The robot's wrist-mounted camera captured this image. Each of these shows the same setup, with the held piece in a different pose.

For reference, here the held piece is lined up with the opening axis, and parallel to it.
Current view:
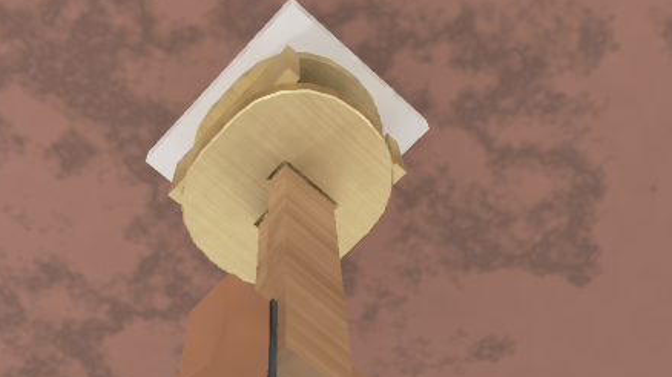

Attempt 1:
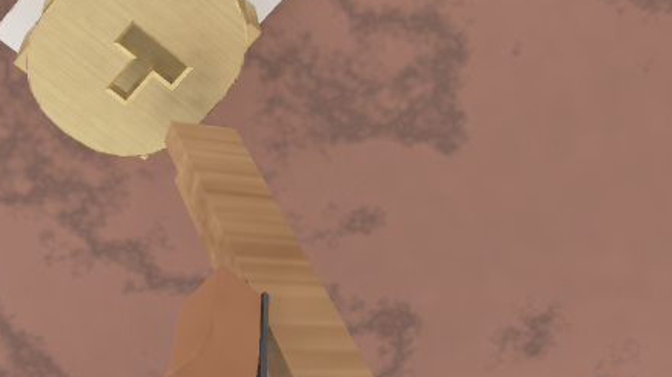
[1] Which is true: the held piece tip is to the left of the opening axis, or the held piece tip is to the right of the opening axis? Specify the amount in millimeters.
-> 10.2 mm right
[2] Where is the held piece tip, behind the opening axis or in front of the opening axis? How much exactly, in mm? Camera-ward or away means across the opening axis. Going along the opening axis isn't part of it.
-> 11.4 mm behind

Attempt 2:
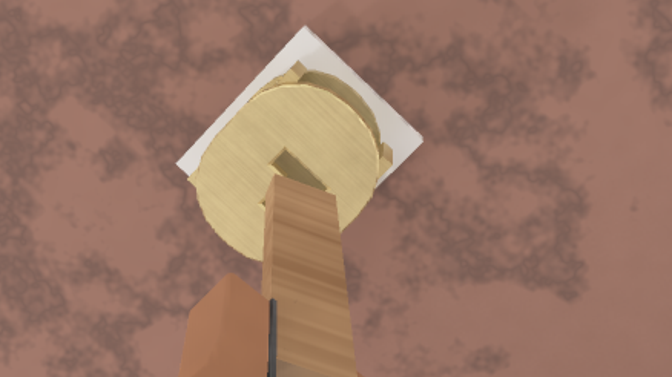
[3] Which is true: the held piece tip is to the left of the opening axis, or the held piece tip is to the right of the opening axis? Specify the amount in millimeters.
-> 4.3 mm right
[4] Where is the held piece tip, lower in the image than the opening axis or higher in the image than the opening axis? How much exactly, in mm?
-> 2.8 mm higher
